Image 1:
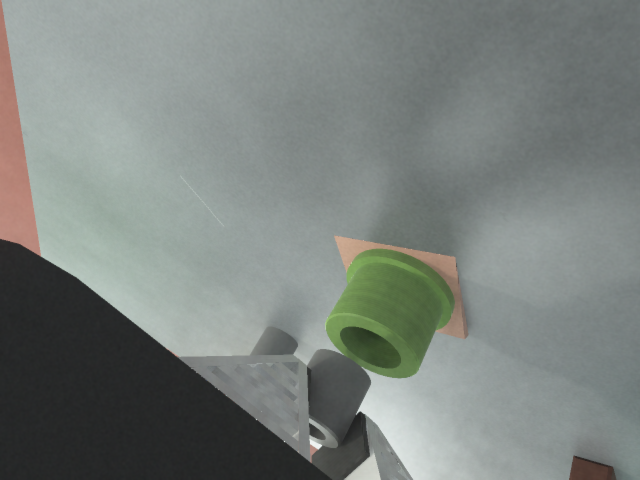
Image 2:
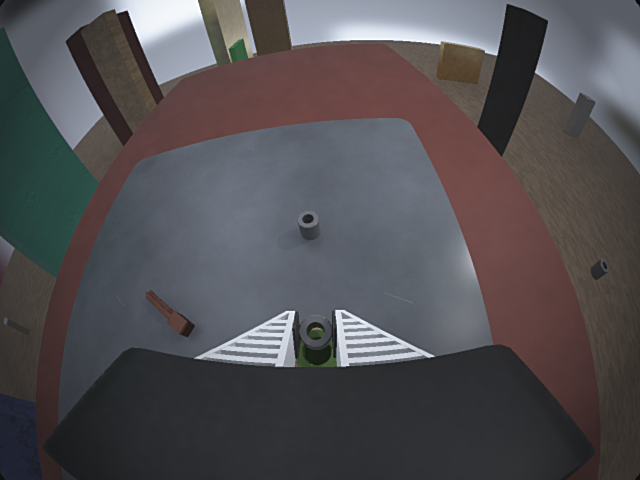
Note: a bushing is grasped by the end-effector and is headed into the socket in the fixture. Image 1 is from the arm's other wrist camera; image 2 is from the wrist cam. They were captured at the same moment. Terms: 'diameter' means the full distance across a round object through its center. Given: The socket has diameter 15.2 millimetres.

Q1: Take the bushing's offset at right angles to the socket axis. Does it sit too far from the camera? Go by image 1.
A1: Yes.
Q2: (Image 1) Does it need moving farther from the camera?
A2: No.
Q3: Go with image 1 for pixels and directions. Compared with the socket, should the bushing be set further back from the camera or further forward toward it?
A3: Further forward
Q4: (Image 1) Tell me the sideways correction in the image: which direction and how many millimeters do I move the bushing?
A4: Right, 3.3 mm
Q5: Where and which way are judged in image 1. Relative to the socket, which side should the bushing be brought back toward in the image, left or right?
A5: Right
